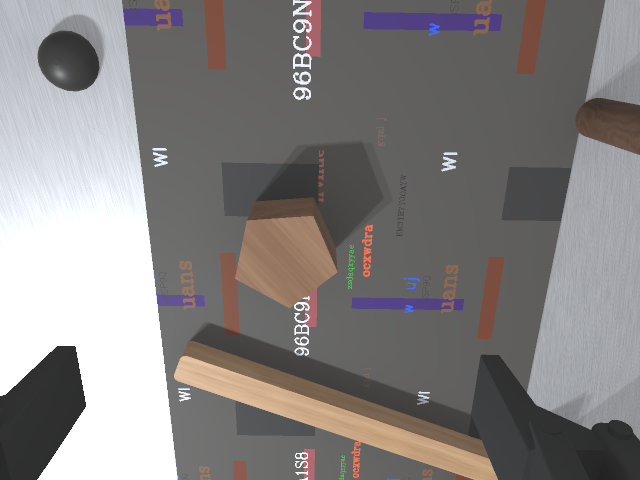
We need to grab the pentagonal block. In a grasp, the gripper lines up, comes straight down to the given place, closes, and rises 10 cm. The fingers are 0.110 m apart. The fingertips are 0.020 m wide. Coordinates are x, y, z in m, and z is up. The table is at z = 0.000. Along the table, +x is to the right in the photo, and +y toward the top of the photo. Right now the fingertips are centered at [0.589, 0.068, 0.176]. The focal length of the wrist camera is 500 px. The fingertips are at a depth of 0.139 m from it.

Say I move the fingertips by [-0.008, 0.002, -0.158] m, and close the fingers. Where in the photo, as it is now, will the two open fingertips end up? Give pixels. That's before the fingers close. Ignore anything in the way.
[191, 204] and [383, 208]

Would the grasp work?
Yes.

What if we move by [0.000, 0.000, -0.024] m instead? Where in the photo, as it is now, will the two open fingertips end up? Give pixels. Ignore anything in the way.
[114, 332] and [454, 339]

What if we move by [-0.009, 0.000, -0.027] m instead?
[91, 327] and [425, 334]

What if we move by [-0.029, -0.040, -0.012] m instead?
[29, 455] and [363, 462]

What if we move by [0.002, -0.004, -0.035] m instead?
[133, 325] and [450, 332]
